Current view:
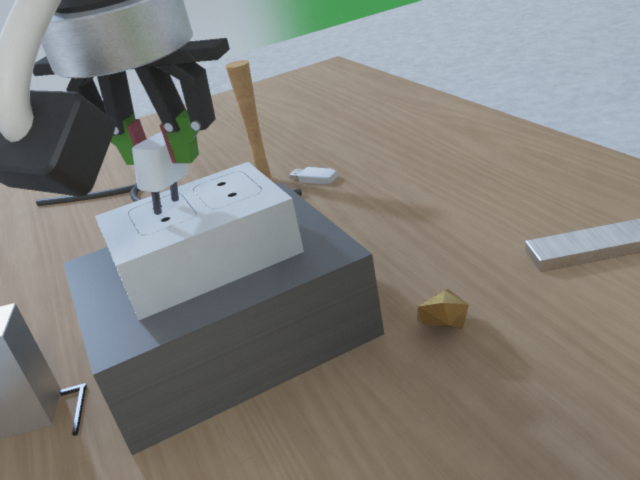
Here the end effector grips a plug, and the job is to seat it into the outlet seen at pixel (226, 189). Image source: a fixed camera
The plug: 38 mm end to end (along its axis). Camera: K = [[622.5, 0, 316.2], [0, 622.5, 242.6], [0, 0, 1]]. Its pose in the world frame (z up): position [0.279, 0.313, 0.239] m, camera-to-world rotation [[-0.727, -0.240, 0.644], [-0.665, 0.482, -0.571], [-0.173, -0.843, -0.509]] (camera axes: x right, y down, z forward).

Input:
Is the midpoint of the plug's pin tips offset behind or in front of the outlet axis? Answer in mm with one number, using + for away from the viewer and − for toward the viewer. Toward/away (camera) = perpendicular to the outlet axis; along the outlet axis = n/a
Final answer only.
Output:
-9.9

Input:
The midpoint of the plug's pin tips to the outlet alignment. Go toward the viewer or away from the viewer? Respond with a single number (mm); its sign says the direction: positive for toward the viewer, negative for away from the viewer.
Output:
-9.9

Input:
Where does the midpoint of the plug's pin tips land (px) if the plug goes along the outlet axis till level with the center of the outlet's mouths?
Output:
(169, 213)

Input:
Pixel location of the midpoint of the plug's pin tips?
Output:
(166, 207)

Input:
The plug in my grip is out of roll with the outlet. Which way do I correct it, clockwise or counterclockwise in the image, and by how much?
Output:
Counterclockwise, by 43.3°.

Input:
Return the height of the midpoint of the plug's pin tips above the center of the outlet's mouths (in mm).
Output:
4.1

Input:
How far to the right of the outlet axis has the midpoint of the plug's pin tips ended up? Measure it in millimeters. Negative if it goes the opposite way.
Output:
-34.7

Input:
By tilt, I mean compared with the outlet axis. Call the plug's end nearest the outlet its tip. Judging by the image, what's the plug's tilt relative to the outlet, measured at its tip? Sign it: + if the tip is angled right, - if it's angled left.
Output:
-10.5°

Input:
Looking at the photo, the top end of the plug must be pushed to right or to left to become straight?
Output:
left

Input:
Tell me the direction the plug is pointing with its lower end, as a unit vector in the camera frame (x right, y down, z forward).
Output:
[0.01, 0.90, 0.45]

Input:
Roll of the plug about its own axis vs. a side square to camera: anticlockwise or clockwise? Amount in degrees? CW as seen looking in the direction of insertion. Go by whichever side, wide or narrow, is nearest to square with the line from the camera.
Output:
31.9° clockwise

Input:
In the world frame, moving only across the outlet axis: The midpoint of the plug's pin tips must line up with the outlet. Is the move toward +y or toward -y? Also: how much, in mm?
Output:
34.8 mm -y

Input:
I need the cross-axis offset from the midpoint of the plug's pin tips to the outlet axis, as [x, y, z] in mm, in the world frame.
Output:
[-9.3, -34.8, 0.0]

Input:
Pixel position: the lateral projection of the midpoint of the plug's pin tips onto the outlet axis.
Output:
(225, 183)

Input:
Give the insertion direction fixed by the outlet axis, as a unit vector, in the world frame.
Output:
[0.00, 0.00, -1.00]

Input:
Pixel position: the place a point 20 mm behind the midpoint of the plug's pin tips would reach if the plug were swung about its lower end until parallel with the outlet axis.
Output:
(155, 174)

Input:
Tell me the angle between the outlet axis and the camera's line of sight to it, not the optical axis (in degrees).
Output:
66.0

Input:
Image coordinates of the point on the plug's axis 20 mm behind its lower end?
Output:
(162, 172)

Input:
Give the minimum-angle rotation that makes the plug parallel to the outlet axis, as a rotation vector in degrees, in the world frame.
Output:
[-10, 4, 0]

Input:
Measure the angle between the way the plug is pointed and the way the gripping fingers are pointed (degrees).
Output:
12.5

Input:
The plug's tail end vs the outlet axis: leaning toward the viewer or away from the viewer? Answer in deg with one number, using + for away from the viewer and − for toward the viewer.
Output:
+1.8

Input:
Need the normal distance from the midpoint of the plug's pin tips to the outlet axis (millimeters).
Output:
36.1
